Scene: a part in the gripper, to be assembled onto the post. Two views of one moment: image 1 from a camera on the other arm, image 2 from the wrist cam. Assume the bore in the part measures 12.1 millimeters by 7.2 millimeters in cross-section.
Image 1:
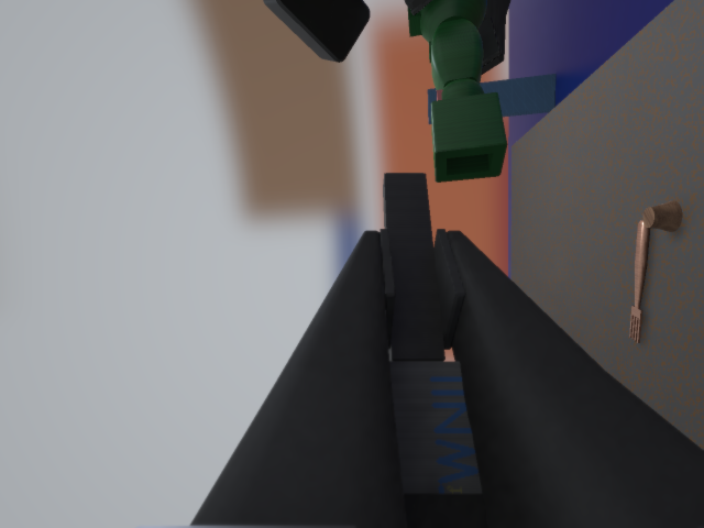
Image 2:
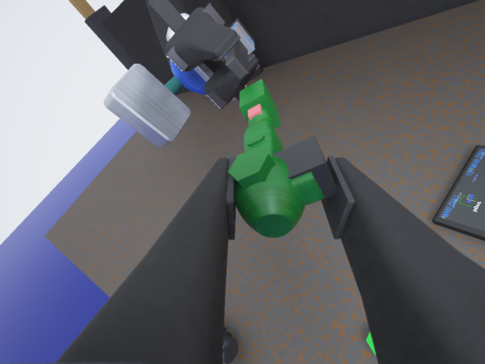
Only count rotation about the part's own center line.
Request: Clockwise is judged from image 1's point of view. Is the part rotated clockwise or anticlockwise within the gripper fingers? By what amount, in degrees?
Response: clockwise, 30.1°

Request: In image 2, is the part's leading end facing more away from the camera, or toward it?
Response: away

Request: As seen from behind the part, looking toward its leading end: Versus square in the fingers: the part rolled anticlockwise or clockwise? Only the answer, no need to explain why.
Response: anticlockwise

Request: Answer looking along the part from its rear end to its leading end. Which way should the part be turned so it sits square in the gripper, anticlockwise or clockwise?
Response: clockwise
